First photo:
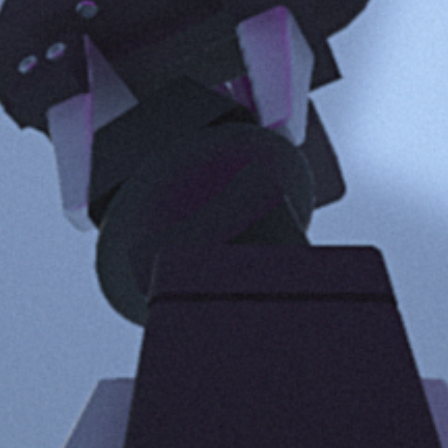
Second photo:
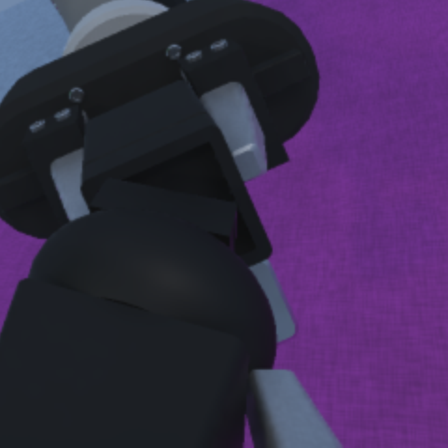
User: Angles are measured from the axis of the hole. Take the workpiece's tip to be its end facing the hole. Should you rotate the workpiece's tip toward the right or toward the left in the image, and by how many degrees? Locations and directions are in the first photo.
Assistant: Toward the left, 24°

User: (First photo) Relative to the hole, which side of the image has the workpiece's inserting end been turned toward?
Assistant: Right

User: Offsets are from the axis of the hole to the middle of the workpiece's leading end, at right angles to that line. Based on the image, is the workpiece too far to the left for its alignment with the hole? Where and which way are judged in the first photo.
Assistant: Yes

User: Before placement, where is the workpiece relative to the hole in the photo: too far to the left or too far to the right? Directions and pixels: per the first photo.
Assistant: It's too far to the left.

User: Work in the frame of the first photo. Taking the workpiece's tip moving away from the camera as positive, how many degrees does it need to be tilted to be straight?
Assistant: -2°

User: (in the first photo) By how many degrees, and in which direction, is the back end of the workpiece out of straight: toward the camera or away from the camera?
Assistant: 2°, toward the camera
